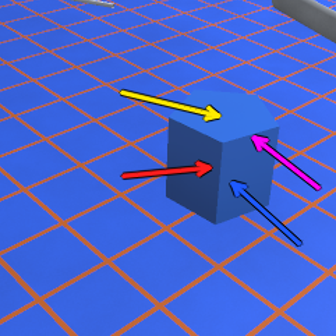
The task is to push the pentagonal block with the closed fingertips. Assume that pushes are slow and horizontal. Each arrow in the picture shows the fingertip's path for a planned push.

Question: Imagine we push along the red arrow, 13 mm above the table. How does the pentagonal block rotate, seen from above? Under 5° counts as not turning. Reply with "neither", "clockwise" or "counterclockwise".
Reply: neither
